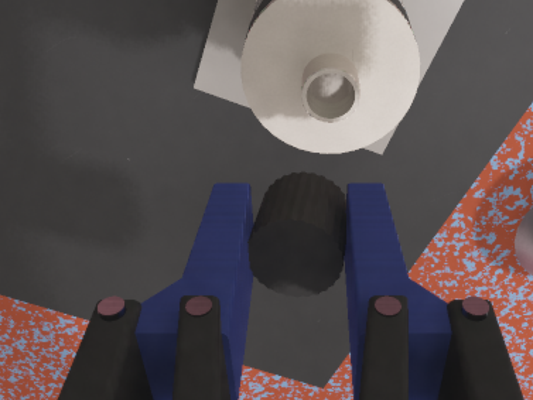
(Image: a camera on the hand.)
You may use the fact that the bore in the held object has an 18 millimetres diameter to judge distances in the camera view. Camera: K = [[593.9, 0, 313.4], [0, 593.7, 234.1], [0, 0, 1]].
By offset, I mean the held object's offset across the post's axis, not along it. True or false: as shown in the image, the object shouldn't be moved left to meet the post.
True

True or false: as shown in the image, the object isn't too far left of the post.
False

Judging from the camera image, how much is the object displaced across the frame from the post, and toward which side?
6.4 mm toward the left

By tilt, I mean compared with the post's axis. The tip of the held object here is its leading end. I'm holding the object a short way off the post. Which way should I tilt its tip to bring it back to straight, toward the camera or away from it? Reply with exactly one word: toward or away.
toward

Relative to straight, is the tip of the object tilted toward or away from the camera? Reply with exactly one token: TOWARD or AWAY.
AWAY

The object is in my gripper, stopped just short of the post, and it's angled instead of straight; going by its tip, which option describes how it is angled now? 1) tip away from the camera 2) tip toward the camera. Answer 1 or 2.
1

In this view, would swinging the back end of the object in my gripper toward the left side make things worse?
Yes

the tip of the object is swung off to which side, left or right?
right

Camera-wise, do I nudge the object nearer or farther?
nearer

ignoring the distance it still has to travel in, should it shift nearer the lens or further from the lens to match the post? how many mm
nearer the lens, 13.0 mm

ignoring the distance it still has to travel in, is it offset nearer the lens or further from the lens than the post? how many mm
further from the lens, 13.0 mm
